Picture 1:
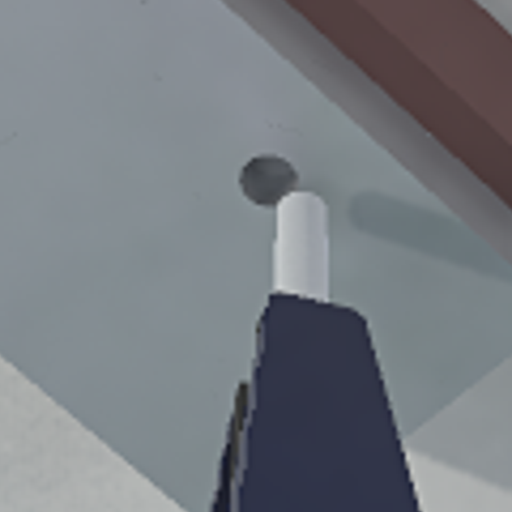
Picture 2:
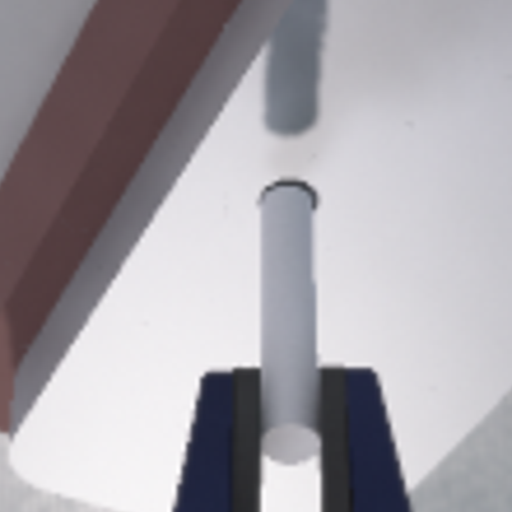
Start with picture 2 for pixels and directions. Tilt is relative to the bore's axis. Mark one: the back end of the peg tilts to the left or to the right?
left
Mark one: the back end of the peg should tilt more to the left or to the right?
right
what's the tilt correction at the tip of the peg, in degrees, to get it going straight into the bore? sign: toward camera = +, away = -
+5°
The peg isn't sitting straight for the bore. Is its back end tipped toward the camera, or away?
Toward
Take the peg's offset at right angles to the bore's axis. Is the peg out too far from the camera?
No
